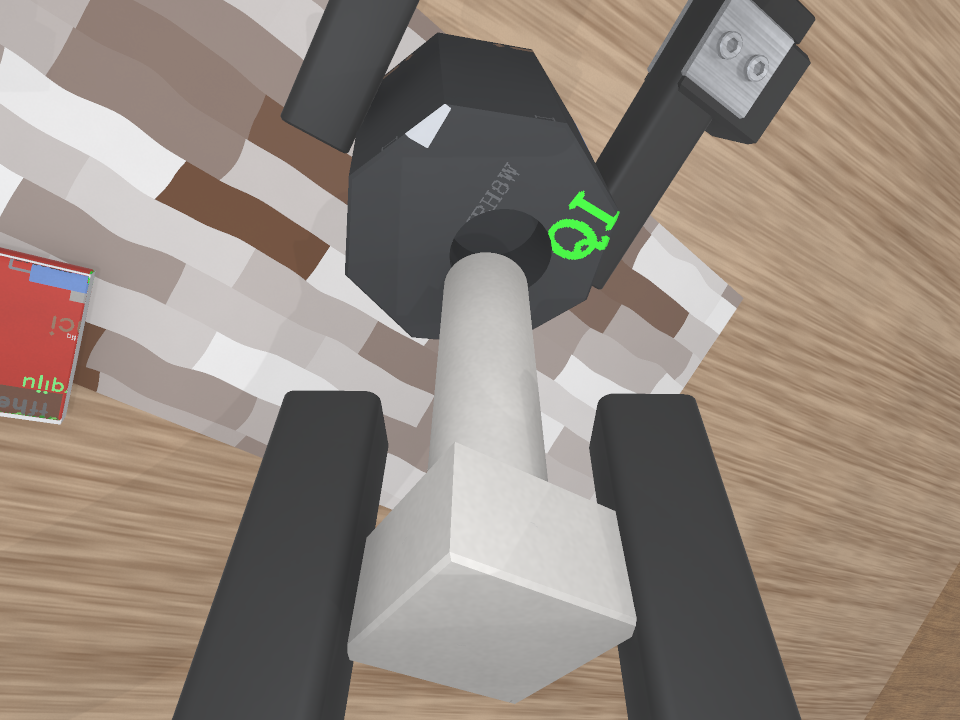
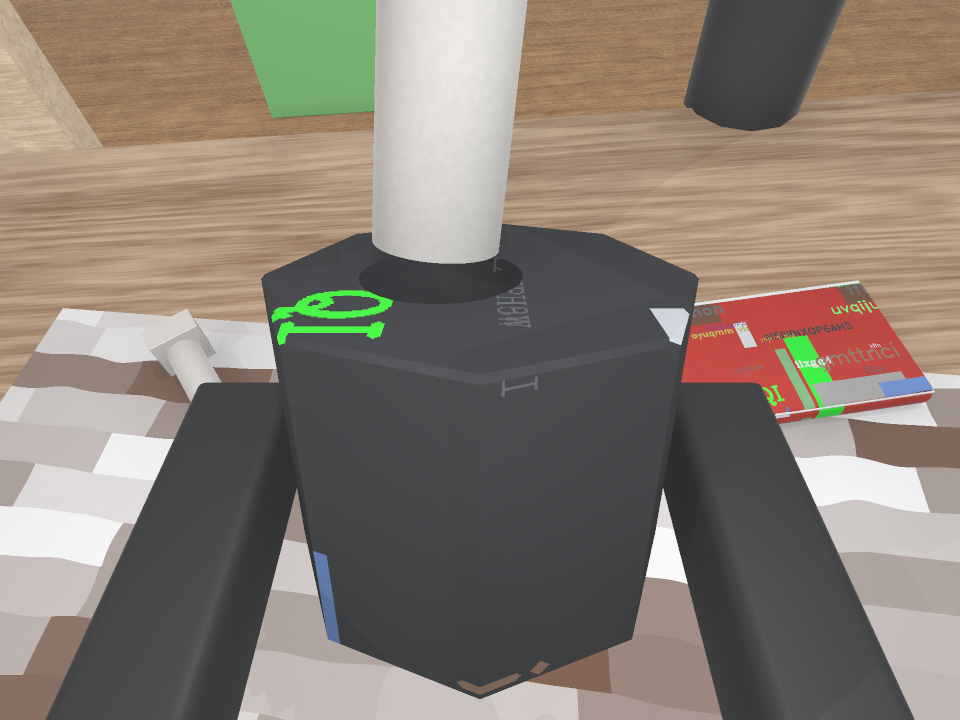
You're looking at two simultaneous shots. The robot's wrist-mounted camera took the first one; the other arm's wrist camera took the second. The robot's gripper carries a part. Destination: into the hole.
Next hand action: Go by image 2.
Tilt the part's rear end 6 degrees left, pivoting on its tip. Move the part 6.7 mm to the near side. Then guide it straight in.

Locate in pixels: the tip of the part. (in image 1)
[485, 289]

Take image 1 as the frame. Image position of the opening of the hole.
[500, 255]

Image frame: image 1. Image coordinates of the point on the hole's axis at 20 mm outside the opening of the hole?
[514, 326]

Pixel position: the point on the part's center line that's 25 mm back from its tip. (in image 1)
[486, 379]

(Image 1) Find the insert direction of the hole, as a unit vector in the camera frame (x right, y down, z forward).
[-0.08, -0.68, 0.73]

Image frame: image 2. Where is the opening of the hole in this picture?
[441, 274]

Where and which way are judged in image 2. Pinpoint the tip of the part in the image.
[436, 243]

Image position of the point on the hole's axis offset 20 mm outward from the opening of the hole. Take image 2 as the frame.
[435, 80]

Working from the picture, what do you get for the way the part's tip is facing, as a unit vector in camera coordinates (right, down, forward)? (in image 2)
[-0.10, 0.89, 0.45]

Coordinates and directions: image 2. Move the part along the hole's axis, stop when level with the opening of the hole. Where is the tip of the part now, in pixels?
[436, 256]

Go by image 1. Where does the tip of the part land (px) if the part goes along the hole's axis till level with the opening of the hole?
[485, 283]

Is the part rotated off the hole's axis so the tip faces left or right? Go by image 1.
Right

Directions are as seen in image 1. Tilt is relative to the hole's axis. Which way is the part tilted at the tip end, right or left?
Right
